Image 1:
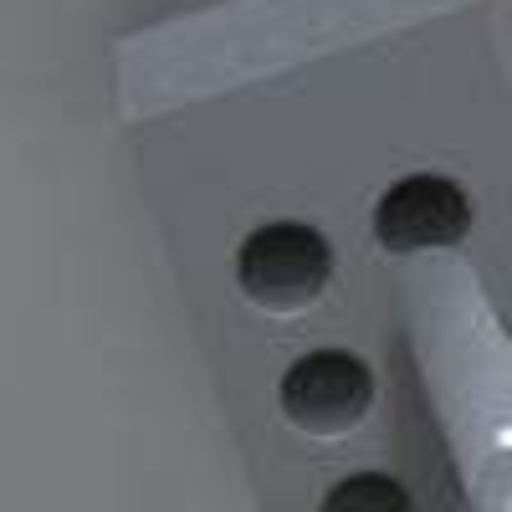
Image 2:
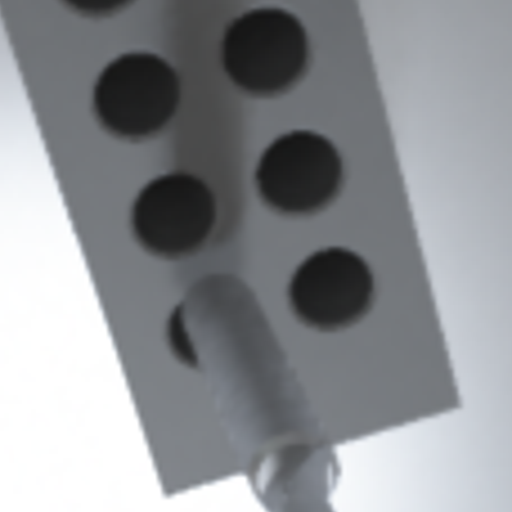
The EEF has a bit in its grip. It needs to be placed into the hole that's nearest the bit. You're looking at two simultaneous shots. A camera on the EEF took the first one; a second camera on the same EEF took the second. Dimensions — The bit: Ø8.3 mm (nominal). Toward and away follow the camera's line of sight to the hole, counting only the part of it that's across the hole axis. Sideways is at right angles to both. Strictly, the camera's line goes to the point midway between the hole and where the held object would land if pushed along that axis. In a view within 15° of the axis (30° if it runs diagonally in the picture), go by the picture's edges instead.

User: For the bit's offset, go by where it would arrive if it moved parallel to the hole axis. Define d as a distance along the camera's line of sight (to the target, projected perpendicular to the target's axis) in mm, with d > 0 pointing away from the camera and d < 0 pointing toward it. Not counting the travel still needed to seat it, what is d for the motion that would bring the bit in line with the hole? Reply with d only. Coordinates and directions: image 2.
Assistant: 4.3
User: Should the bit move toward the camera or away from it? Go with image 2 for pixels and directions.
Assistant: away
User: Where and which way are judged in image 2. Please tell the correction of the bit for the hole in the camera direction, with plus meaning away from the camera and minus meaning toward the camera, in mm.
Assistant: +4.3 mm
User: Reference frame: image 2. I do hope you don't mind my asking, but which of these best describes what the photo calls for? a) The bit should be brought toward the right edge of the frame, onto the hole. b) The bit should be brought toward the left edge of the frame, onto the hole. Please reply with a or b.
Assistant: b
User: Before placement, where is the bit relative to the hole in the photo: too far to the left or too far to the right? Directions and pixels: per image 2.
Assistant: It's too far to the right.
